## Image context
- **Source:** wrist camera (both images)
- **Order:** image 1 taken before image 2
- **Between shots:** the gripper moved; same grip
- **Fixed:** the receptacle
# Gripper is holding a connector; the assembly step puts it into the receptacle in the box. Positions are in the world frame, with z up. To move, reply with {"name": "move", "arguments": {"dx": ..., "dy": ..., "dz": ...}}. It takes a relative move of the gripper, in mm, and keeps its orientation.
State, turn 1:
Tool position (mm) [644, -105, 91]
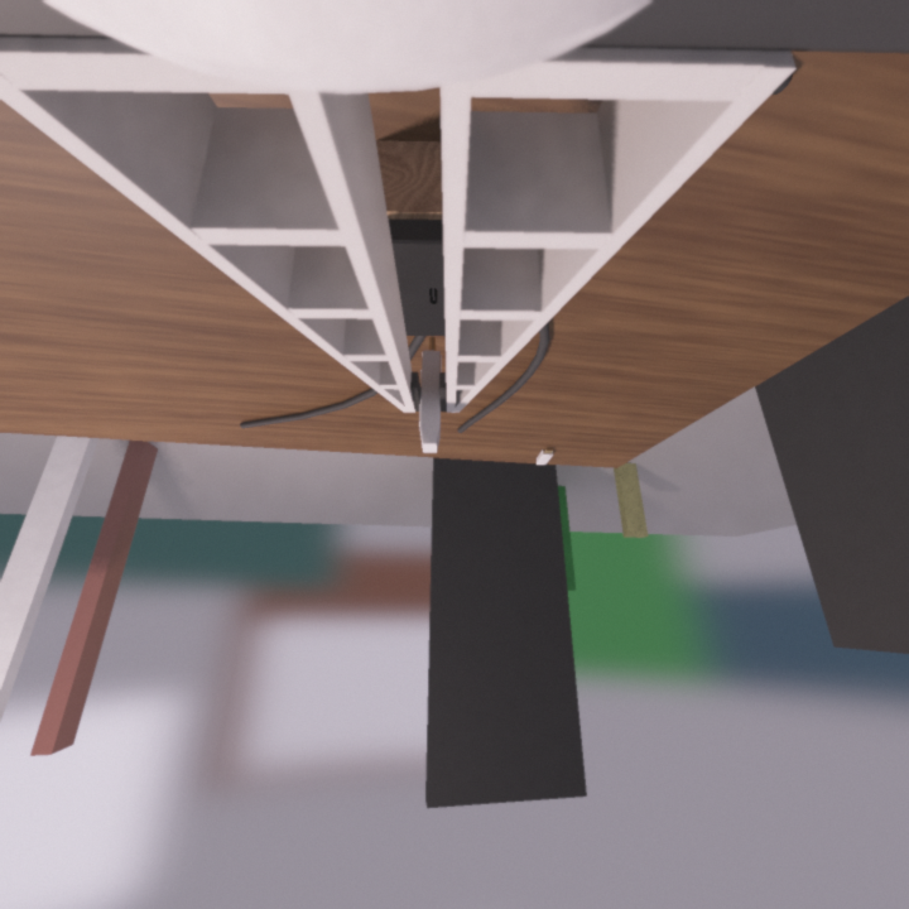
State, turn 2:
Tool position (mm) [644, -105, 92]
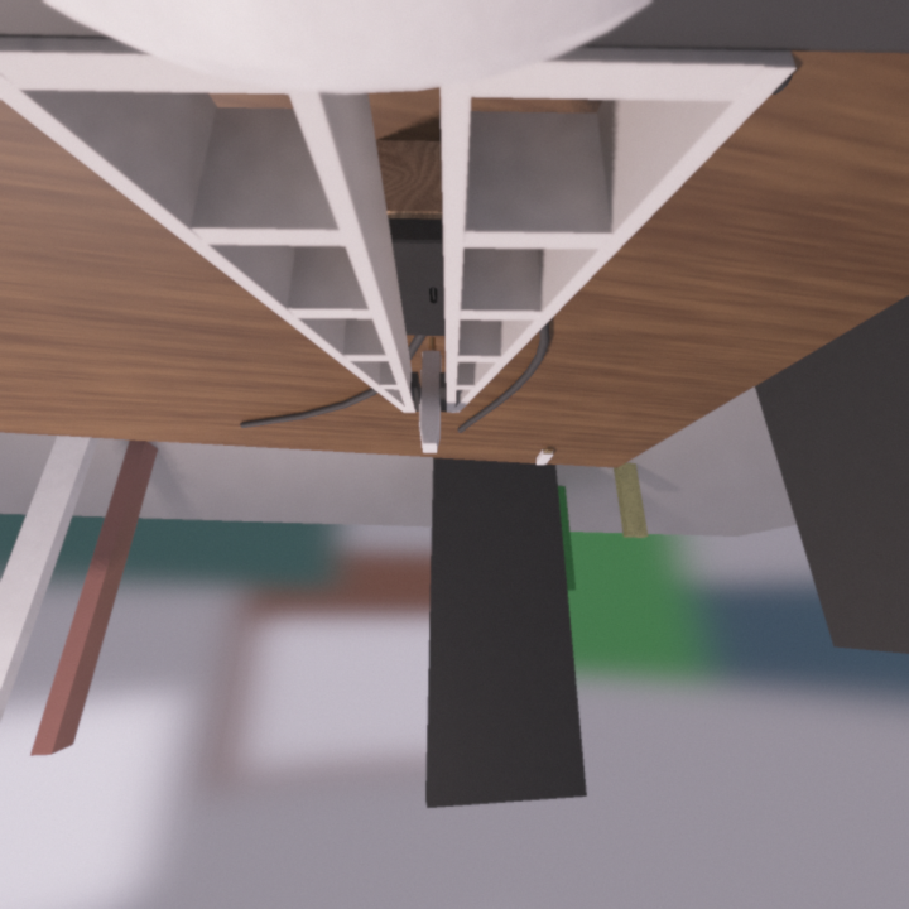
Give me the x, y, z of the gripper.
[644, -105, 92]
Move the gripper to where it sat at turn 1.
{"name": "move", "arguments": {"dx": 0, "dy": 0, "dz": -1}}
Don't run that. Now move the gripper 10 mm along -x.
{"name": "move", "arguments": {"dx": -10, "dy": 0, "dz": 0}}
